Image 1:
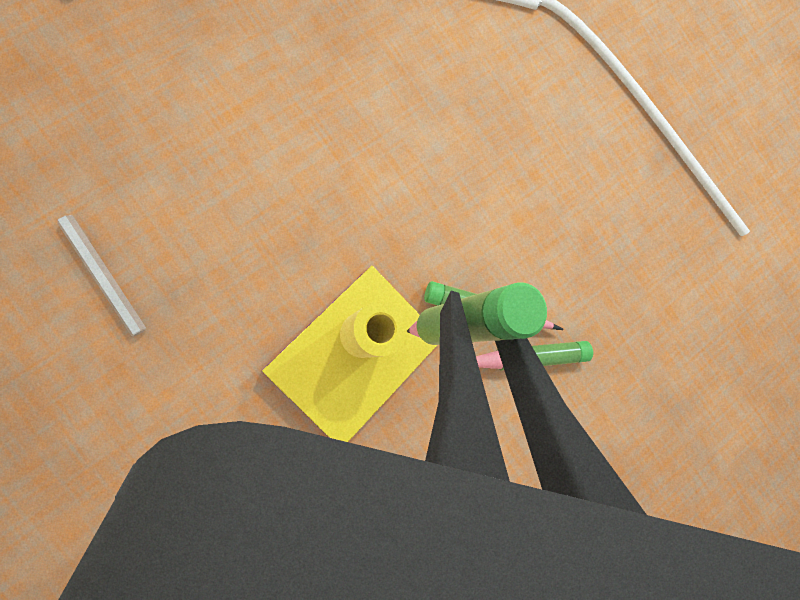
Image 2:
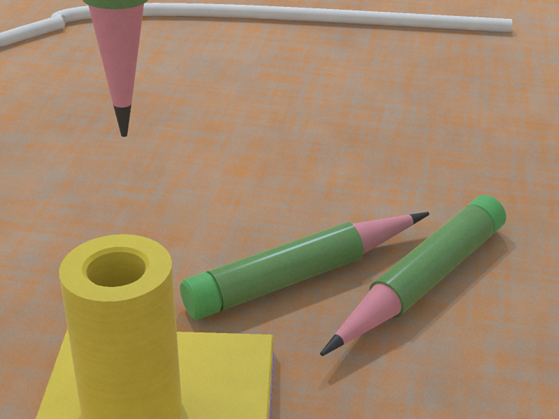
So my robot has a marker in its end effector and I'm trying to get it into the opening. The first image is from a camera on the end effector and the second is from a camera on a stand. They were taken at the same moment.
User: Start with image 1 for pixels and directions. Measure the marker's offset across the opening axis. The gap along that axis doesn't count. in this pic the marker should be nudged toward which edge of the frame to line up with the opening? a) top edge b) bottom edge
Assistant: a

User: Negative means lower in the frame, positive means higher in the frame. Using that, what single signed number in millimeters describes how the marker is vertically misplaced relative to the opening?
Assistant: -3.8 mm

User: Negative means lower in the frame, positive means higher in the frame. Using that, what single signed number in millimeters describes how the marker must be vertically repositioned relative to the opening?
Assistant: +3.8 mm

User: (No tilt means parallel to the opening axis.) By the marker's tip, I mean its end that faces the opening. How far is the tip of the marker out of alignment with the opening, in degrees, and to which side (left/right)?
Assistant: 2 degrees, left

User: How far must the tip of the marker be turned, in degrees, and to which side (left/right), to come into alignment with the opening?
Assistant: 2 degrees, right

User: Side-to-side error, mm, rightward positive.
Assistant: 3.9 mm
